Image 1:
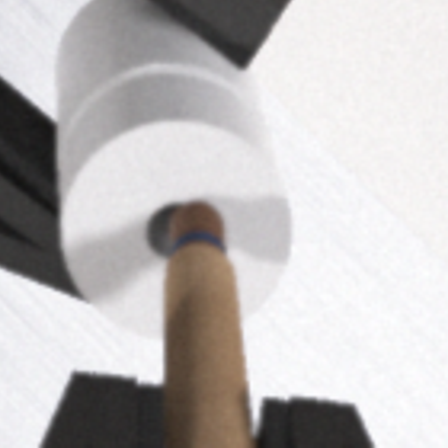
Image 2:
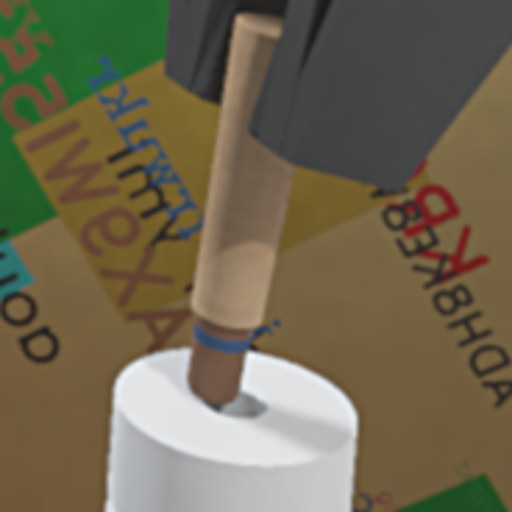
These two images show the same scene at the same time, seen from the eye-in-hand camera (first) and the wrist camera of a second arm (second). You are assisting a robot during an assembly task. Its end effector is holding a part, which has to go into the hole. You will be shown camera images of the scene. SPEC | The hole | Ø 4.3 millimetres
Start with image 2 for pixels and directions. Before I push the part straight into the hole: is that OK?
Not yet. Swing the part's tail end 6° to the left, pivoting on its tip. Shift the part 1.6 mm to the right. Then push it straight in.
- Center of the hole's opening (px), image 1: (177,232)
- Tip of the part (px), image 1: (197,221)
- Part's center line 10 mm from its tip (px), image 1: (202,321)
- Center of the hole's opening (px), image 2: (234,402)
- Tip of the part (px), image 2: (211,392)
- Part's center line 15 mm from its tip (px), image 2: (250,181)
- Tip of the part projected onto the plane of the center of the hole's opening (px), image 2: (211,396)
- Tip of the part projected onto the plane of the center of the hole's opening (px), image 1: (196,218)
